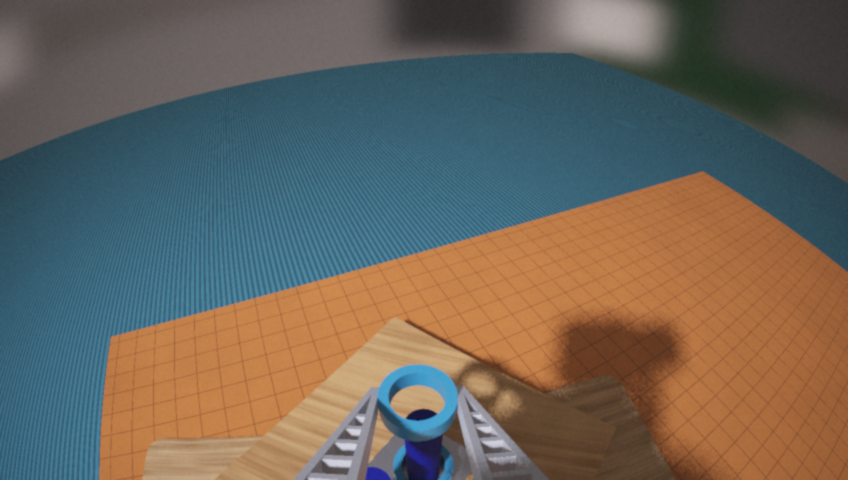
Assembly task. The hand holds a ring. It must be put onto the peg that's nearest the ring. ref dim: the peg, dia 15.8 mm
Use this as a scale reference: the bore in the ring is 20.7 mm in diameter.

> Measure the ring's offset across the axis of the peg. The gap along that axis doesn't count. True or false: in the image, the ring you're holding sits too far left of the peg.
True

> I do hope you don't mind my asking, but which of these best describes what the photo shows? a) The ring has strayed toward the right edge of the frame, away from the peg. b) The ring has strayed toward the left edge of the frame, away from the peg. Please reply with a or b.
b

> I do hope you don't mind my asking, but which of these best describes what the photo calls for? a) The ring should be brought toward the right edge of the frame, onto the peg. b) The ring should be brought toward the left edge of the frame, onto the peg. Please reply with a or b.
a
